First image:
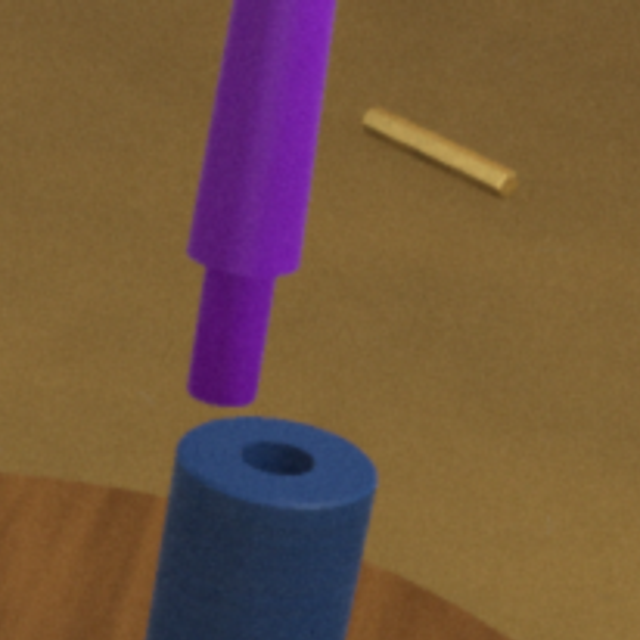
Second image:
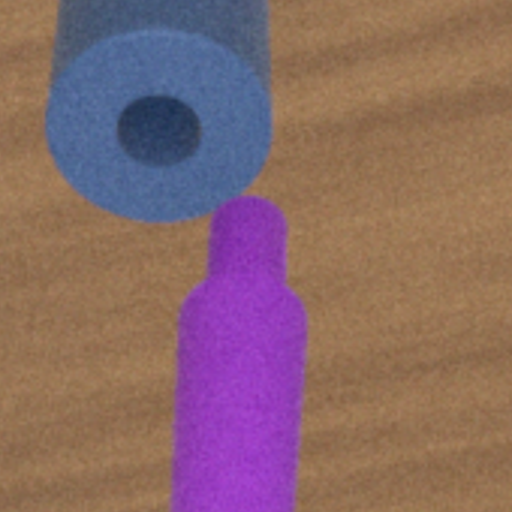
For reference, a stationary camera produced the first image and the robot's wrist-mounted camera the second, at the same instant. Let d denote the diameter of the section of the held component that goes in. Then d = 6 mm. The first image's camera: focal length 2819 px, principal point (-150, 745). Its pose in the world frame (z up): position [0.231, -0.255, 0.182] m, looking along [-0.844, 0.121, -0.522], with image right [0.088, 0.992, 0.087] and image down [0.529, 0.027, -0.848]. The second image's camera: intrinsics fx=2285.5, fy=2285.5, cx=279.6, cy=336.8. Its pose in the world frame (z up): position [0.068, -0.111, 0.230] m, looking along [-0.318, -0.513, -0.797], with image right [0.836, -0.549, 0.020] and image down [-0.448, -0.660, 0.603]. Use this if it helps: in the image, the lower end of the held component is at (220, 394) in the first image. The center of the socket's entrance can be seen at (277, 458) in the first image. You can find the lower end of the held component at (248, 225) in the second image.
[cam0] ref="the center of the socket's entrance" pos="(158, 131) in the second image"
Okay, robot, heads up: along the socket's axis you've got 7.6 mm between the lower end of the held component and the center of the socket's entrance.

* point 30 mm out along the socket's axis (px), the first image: (337, 133)
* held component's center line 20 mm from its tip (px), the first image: (257, 168)
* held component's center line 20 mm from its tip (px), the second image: (239, 390)
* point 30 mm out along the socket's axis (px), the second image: (149, 363)
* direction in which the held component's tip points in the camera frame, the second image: [0.02, -0.62, 0.78]
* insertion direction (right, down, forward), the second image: [-0.02, -0.60, 0.80]
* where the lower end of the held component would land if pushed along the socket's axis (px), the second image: (247, 172)
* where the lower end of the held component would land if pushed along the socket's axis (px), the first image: (207, 473)
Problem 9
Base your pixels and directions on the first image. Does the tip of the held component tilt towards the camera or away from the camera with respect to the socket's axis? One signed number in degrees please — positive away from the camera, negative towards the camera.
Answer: -3
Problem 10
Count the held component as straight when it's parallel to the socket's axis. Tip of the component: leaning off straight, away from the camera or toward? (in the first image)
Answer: Toward
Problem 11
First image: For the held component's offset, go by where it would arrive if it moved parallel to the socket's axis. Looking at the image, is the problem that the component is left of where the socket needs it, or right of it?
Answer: It's left of it.
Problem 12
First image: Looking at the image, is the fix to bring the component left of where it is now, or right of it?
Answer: The fix is to bring it right.
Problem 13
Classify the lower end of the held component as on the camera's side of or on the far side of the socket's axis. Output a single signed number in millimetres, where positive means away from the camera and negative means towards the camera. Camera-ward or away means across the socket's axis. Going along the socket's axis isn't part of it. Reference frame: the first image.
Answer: -6
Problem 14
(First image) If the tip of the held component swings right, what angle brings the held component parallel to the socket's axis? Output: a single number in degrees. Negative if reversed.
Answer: -1
